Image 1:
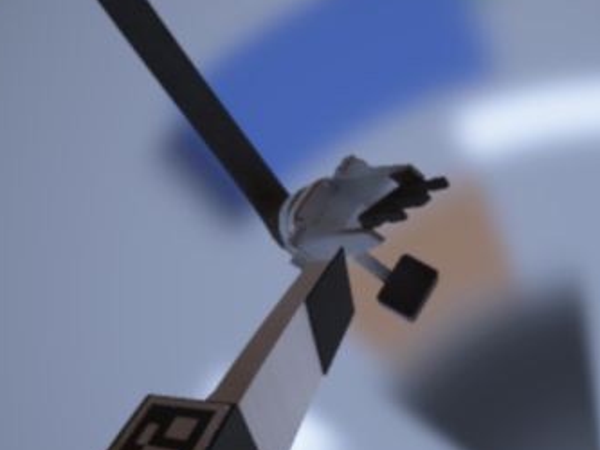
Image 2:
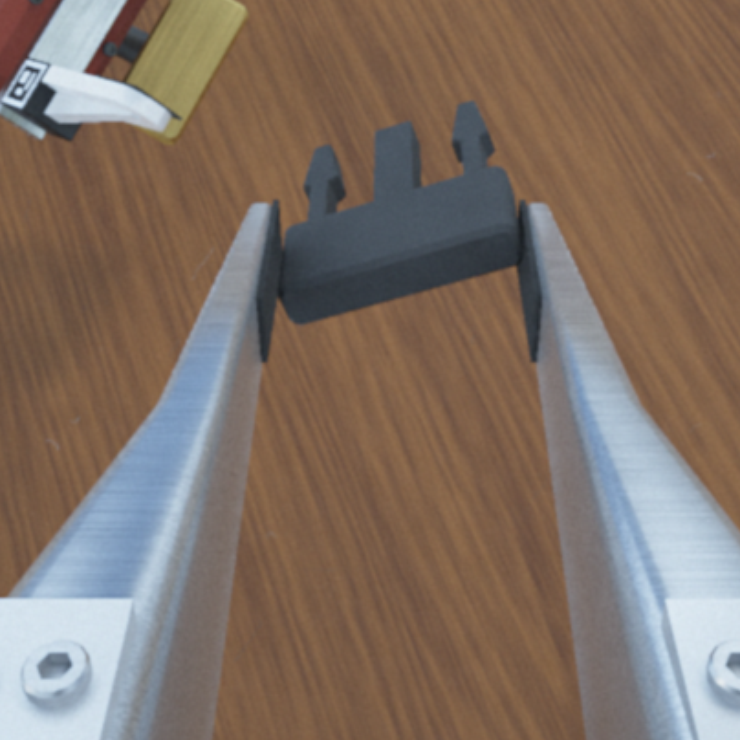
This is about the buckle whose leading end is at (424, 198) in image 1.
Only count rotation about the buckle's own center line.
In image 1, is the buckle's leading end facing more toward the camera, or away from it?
toward
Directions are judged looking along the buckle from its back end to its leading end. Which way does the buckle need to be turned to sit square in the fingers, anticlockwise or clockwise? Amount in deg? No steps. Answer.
clockwise, 19°
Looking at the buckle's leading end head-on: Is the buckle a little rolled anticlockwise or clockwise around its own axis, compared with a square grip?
clockwise
